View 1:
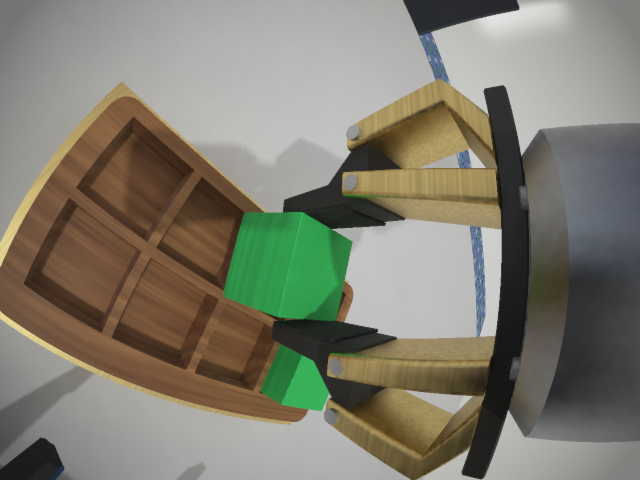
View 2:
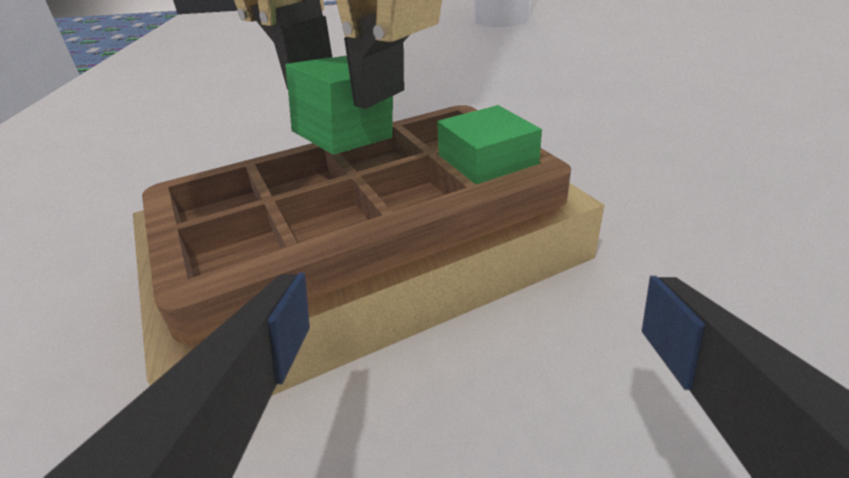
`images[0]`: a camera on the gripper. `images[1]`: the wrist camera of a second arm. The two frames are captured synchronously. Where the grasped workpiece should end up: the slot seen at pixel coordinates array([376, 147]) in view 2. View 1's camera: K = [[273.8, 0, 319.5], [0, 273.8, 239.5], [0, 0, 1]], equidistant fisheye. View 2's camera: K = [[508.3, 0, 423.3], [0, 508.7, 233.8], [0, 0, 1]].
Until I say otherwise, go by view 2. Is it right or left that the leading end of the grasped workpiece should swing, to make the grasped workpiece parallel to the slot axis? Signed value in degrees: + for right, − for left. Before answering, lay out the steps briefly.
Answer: Leading end at (341, 134)
20 mm back along its center line: (340, 90)
If it were straight, that would be at (334, 91)
The difference has a component of 5.9 px right
At about 2.37 px/mm, that's 5.9 / 2.37 = 2.5 mm
Its back end leans asin(2.5 / 20) = 7° that way, so its leading end points left
=> 7
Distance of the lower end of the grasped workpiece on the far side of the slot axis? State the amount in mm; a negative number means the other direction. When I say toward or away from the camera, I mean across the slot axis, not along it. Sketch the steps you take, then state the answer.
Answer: View 2: leading end at (341, 134), slot at (376, 147)
View 1: leading end at (263, 263), slot at (273, 278)
Let g be the gap along the axis, d the offset away from view 2's camera, and s the offset to the right in view 2
s ≈ -15.0 mm
In view 2 it looks 7.4 mm out along the axis: 0.9 g + 0.44 d + 0.01 s = 7.4
In view 1 it looks -5.2 mm across the axis (down is positive): -0.79 d + 0.61 s = -5.2
Solving: g = 10.8 mm, d = -5.0 mm
=> -5.0
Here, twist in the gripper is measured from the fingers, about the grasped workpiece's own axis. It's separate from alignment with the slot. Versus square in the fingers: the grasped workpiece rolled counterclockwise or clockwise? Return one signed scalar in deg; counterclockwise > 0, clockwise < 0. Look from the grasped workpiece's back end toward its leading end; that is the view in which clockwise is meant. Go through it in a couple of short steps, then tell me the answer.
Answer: Across its leading end, its midline runs from (311, 142) to (369, 127)
Square in the fingers, that would run from (314, 144) to (366, 126)
So it's rolled about 8° clockwise
=> -8
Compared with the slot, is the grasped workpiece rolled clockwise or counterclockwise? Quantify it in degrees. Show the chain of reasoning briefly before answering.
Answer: Across its leading end, its midline runs from (311, 142) to (369, 127)
Matched to the slot, that would run from (306, 139) to (374, 130)
So it's rolled about 16° counterclockwise
=> 16° counterclockwise
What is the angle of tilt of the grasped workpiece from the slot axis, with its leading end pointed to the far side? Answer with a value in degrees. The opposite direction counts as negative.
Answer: -3
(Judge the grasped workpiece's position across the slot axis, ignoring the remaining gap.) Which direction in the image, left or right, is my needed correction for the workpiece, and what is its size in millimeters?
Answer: Right, 15.0 mm
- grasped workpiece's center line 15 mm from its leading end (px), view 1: (290, 268)
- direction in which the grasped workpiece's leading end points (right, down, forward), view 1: [-0.80, -0.06, 0.60]
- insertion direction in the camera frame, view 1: [-0.72, 0.00, 0.69]
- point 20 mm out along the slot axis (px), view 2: (371, 107)
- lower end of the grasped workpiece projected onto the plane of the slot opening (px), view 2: (345, 156)
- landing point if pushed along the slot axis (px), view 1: (249, 261)
